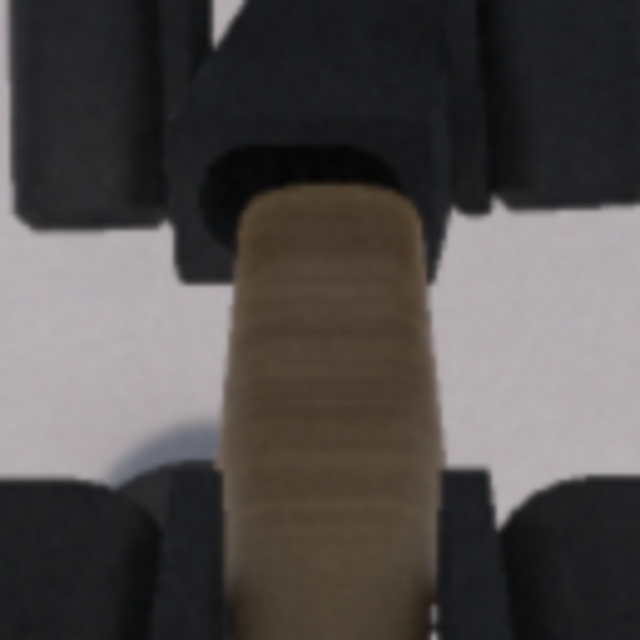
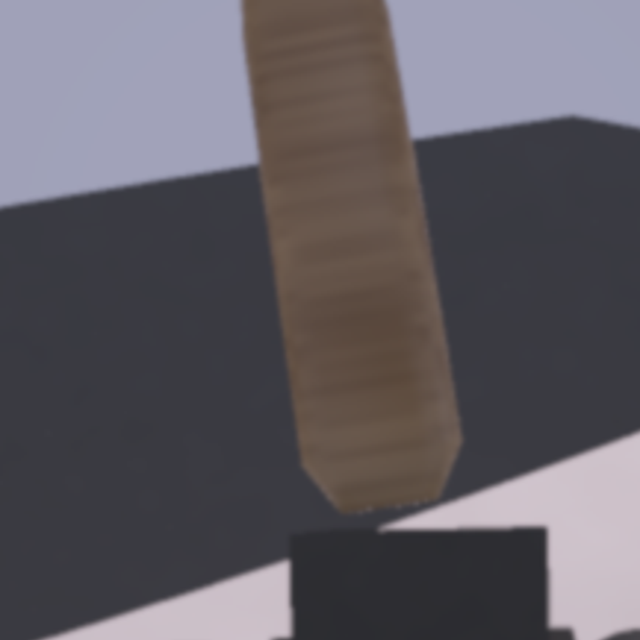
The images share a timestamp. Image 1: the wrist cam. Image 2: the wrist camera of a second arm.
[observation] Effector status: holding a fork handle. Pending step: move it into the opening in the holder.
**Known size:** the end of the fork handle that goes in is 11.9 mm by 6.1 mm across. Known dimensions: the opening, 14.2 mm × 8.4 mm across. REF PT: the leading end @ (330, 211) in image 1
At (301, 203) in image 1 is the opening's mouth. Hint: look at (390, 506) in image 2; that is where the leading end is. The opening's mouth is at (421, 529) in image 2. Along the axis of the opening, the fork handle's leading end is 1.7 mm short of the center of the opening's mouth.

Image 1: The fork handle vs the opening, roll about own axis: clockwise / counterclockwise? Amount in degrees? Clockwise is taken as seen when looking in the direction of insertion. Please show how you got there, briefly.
Across its leading end, its midline runs from (277, 211) to (383, 210)
Matched to the opening, that would run from (277, 213) to (383, 208)
So it's rolled about 2° clockwise
Answer: Clockwise, 2°
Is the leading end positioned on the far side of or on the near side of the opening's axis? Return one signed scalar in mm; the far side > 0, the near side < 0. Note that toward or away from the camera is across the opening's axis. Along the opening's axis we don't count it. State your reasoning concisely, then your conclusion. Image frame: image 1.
Image 1: leading end at (330, 211), opening at (301, 203)
Image 2: leading end at (390, 506), opening at (421, 529)
Let g be the gap along the axis, d the offset away from image 1's camera, and s the offset to the right in image 1
s ≈ 2.0 mm
In image 1 it looks -0.3 mm out along the axis: 0.38 g + 0.92 d - 0.02 s = -0.3
In image 2 it looks 1.7 mm out along the axis: 1.0 g + 0.01 d = 1.7
Solving: g = 1.7 mm, d = -1.0 mm
Answer: -1.0
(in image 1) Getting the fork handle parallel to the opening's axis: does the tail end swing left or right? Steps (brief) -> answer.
Leading end at (330, 211)
50 mm back along its center line: (331, 590)
If it were straight, that would be at (186, 589)
The difference has a component of 134.0 px right
At about 21.46 px/mm, that's 134.0 / 21.46 = 6.2 mm
Its tail end leans asin(6.2 / 50) = 7° that way, so its leading end points left
Answer: Left
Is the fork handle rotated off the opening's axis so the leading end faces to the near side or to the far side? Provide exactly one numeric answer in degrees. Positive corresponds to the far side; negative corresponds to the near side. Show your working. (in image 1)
Leading end at (330, 211)
50 mm back along its center line: (331, 590)
If it were straight, that would be at (186, 589)
The difference has a component of 47.4 px to the near side
At about 18.12 px/mm, that's 47.4 / 18.12 = 2.6 mm
Its tail end leans asin(2.6 / 50) = 3° that way, so its leading end points to the far side
Answer: 3
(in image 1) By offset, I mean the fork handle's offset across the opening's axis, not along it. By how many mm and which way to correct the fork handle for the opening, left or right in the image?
2.0 mm left
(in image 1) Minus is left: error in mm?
2.0 mm
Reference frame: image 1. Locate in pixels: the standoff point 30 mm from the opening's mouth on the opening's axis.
(221, 393)
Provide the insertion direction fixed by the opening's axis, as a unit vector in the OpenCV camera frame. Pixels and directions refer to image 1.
[0.18, -0.20, 0.96]
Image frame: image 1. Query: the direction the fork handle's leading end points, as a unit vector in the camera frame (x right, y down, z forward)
[0.04, -0.19, 0.98]
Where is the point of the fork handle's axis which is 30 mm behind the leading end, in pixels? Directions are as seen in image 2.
(330, 120)
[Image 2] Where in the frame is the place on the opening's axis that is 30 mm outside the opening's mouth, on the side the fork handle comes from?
(412, 135)
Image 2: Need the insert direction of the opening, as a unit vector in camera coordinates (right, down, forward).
[0.02, 0.98, -0.18]
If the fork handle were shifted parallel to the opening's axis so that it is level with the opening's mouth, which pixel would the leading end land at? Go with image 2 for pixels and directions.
(390, 529)
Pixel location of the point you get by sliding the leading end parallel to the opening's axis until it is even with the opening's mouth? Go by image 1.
(333, 202)
